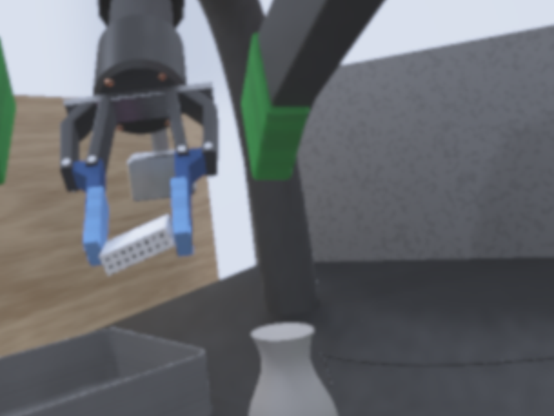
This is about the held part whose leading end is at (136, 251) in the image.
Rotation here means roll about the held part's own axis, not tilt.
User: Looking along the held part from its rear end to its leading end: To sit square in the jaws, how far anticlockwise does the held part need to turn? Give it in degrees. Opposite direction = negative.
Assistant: 18
